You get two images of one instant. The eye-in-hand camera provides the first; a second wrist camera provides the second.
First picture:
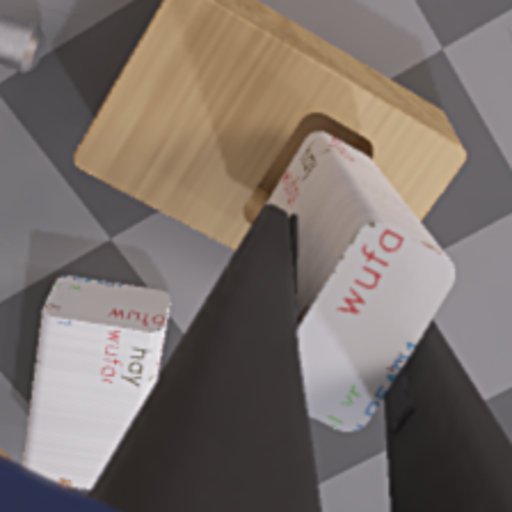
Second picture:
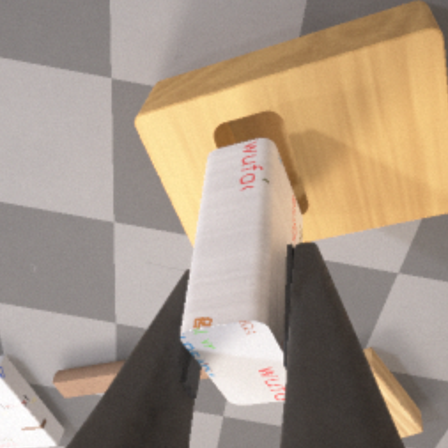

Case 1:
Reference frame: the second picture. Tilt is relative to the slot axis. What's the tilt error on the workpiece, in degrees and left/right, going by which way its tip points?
4° left

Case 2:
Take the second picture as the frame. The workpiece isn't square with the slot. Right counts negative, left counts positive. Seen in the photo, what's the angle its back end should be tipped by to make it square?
4°

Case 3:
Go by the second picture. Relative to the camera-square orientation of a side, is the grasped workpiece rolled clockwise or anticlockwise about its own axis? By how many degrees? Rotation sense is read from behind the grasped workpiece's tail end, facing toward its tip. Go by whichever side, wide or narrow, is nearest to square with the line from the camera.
21° anticlockwise

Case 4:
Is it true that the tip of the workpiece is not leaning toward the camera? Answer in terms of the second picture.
No

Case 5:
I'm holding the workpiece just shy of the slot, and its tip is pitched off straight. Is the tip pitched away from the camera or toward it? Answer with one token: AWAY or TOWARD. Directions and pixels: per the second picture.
TOWARD

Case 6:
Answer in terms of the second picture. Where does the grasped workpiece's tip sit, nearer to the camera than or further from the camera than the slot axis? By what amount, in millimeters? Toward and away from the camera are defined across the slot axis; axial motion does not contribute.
0 mm

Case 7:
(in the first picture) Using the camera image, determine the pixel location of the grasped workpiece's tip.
(310, 205)

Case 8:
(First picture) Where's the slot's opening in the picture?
(307, 182)

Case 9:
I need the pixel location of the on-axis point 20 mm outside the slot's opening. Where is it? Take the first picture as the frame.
(310, 227)

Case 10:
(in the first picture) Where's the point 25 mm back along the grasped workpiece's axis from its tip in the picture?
(330, 252)

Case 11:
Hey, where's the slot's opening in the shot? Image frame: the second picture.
(262, 172)

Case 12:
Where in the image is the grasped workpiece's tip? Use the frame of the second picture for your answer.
(257, 191)

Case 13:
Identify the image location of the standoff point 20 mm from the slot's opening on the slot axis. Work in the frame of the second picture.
(256, 213)

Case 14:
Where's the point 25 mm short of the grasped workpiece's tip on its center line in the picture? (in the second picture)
(252, 263)

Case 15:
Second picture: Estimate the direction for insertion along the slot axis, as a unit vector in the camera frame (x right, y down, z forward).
[0.10, -0.67, 0.74]

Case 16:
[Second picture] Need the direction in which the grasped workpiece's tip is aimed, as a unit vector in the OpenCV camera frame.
[0.05, -0.79, 0.61]

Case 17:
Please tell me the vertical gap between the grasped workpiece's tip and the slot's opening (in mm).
10

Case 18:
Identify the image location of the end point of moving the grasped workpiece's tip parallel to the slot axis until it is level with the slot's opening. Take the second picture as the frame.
(260, 172)

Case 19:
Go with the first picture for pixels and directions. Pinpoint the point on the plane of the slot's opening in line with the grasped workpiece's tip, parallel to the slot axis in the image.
(309, 184)

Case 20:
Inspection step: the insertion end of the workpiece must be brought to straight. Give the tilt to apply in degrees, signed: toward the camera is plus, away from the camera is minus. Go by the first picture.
8°

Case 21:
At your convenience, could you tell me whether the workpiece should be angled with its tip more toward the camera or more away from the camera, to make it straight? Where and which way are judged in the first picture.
Toward

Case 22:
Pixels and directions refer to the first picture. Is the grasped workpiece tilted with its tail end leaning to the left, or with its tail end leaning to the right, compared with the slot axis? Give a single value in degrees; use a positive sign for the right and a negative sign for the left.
7

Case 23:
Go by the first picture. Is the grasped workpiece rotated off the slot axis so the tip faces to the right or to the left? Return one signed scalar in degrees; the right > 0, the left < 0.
-7

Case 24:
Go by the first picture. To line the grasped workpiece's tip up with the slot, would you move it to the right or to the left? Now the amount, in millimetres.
0 mm
